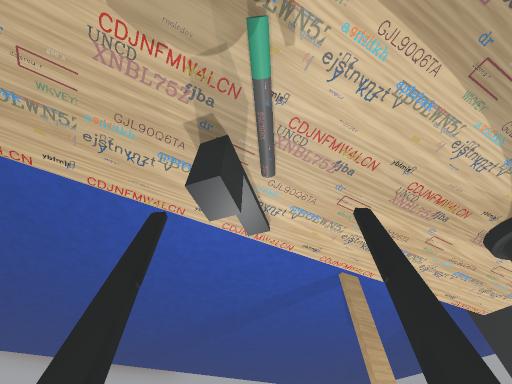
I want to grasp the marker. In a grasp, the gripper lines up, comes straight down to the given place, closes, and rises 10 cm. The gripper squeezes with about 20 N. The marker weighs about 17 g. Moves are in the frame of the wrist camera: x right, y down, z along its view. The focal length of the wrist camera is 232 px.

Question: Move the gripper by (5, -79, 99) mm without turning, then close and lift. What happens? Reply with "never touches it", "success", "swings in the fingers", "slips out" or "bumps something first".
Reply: slips out
